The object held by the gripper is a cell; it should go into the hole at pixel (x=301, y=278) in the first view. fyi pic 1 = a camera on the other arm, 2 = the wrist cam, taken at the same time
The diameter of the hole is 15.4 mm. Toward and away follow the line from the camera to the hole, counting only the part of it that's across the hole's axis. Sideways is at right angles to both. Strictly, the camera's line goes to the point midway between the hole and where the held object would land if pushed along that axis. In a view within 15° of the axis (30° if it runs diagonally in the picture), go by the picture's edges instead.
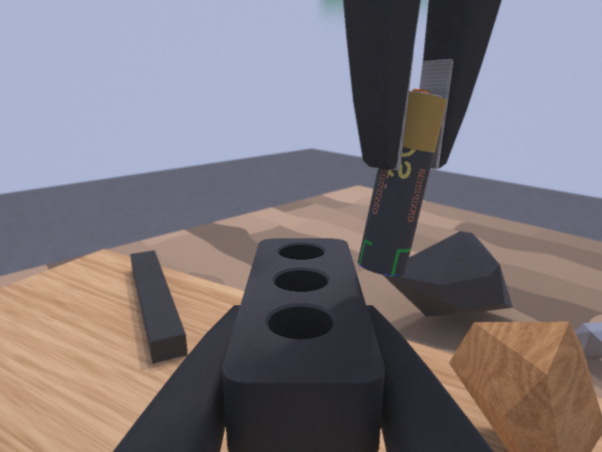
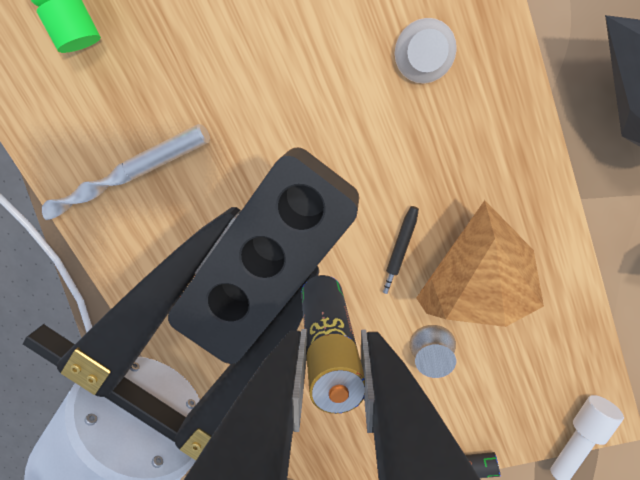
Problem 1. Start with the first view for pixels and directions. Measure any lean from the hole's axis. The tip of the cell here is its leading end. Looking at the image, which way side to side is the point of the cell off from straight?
Left
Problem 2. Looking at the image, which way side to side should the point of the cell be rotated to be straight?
Right
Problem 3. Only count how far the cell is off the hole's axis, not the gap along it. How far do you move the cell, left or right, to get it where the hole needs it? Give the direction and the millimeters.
23.2 mm left
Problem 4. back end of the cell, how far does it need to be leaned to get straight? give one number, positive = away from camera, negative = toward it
-6°
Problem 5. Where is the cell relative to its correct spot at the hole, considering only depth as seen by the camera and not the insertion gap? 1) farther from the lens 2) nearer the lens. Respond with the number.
1
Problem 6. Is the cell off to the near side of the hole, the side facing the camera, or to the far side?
far
